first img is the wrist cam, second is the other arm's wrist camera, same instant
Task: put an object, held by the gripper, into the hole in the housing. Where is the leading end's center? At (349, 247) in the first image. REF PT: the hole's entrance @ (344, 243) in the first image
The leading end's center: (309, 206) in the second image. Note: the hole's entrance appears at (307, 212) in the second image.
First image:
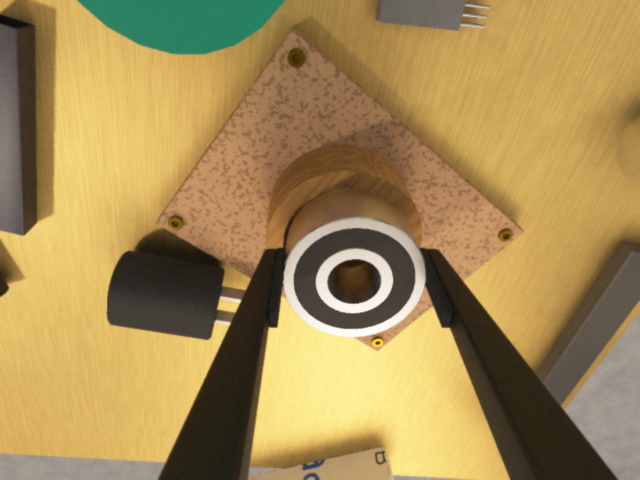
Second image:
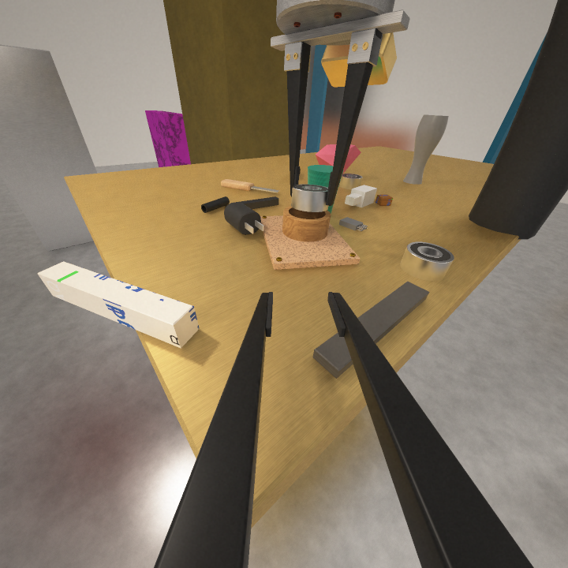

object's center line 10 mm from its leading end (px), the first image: (351, 264)
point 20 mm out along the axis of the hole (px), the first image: (351, 282)
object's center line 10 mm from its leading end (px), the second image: (310, 197)
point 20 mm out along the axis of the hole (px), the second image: (309, 192)
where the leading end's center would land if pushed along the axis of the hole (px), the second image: (308, 211)
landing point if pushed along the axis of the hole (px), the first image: (347, 238)
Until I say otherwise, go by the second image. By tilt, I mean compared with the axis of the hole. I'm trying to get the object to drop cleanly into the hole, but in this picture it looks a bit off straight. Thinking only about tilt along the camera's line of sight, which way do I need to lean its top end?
Toward the camera
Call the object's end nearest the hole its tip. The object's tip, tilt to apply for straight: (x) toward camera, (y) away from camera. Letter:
y
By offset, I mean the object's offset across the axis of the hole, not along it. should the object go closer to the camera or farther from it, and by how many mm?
closer to the camera, 1 mm
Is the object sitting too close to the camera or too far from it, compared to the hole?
Too far
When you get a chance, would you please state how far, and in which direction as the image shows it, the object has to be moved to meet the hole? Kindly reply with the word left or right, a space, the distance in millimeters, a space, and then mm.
left 2 mm
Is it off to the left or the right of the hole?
right
